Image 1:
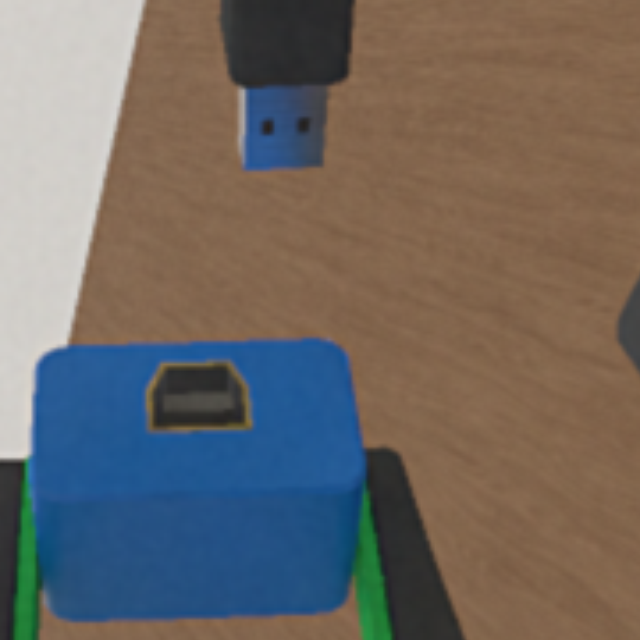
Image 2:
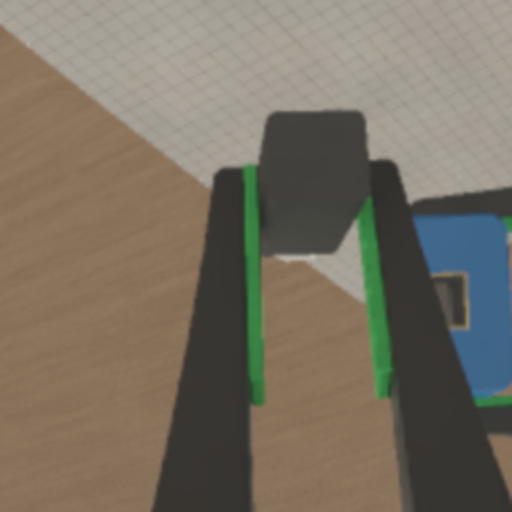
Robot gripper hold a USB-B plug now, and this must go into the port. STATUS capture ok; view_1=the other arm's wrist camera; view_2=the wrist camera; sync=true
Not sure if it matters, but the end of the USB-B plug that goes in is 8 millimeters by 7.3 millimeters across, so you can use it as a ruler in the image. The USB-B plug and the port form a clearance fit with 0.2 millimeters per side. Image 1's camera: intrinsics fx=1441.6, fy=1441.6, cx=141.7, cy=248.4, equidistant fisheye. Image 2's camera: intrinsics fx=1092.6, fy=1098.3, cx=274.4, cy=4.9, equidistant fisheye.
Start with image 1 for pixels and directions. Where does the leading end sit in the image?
(278, 147)
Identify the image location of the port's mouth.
(197, 396)
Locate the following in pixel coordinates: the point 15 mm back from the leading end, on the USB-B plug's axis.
(283, 25)
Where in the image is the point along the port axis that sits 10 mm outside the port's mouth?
(197, 317)
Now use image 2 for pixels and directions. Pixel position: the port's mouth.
(441, 301)
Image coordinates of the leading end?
(289, 235)
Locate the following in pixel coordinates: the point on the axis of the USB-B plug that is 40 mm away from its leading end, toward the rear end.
(314, 165)
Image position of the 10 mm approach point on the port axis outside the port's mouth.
(452, 291)
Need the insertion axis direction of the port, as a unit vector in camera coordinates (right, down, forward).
[-0.01, 0.41, 0.91]
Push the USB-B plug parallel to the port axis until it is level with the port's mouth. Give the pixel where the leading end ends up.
(287, 248)
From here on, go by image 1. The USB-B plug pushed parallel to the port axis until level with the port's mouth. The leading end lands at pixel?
(275, 220)
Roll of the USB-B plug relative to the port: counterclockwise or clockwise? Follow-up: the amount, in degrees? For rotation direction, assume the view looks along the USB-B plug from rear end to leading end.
counterclockwise, 2°
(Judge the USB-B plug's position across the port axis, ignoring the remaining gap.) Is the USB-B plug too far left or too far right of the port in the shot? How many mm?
Right, 7 mm
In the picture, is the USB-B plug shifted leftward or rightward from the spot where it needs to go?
It's shifted rightward.
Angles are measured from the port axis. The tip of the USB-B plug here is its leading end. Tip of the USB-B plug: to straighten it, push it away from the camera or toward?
Toward
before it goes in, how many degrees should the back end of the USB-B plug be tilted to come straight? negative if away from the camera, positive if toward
-3°
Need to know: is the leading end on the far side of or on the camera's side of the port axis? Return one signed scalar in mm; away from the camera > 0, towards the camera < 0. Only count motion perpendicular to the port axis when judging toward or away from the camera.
+26
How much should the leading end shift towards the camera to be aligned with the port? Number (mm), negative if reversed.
+26
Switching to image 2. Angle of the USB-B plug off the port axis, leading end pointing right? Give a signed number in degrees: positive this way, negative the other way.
-3
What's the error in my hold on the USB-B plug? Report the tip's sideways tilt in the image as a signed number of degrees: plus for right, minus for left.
-3°
